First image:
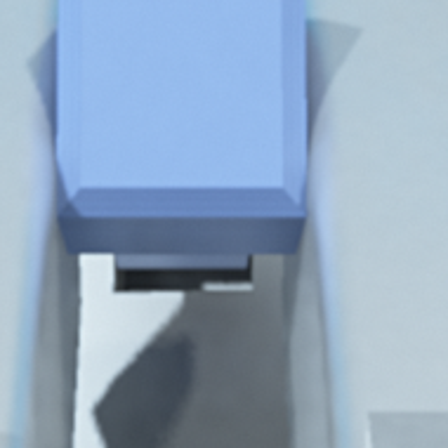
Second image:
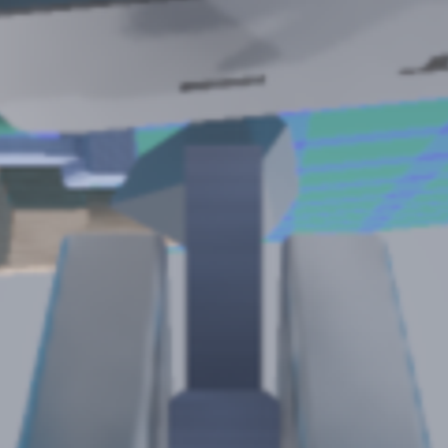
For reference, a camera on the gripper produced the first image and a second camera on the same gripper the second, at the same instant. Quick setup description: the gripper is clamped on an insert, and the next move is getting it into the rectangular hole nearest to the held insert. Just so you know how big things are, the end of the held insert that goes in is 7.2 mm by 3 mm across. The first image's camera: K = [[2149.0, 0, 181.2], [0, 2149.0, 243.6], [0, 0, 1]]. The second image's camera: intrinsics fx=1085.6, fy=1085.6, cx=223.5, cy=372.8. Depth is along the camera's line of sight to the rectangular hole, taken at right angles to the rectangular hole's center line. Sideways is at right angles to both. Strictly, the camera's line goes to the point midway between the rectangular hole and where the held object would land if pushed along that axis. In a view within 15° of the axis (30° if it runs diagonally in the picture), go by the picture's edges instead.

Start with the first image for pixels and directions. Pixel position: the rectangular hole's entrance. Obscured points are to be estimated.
(183,258)
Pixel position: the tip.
(181,240)
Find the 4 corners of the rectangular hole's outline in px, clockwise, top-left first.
(115,228), (251,225), (251,289), (114,291)
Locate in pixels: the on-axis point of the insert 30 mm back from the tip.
(181,111)
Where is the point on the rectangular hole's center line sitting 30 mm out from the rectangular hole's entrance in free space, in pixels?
(119,94)
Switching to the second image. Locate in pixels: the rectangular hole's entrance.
(223,84)
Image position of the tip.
(223,148)
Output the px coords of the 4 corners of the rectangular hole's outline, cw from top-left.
(180,83), (266,75), (264,84), (181,92)
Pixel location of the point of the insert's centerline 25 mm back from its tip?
(223,414)
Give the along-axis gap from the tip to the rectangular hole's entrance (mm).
6.1 mm
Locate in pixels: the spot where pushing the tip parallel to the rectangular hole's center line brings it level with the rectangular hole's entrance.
(217,83)
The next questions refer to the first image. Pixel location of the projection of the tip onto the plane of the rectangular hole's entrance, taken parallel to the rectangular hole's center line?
(191,267)
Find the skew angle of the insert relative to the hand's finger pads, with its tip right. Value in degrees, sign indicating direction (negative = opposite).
0
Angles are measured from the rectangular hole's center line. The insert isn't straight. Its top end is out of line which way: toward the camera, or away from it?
toward
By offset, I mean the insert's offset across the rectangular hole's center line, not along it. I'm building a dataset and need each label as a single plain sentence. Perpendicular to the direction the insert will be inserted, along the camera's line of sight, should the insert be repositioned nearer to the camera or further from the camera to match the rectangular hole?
It should be repositioned further from the camera.
